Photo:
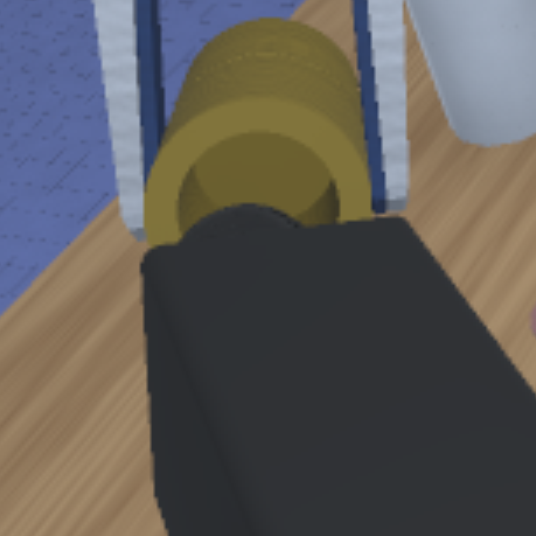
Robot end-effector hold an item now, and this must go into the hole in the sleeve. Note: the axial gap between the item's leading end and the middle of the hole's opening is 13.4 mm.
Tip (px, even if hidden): [242, 276]
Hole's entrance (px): [258, 209]
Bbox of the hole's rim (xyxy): [176, 131, 339, 287]
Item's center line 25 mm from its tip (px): [288, 366]
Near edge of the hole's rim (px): [268, 132]
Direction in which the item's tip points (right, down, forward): [-0.34, -0.13, 0.93]
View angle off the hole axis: 17 degrees
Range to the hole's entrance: 18.7 cm
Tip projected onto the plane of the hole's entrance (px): [247, 235]
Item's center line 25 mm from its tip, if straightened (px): [229, 371]

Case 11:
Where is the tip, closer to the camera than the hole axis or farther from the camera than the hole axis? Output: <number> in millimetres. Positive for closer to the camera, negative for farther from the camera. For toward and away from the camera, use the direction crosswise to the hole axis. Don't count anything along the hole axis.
-3.0

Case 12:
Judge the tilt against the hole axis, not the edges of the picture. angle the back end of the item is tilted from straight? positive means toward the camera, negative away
+2°

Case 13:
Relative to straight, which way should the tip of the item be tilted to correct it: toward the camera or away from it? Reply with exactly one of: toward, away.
toward

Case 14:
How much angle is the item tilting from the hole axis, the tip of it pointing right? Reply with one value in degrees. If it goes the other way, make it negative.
-11

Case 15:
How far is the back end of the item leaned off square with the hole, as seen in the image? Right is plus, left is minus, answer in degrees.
11°
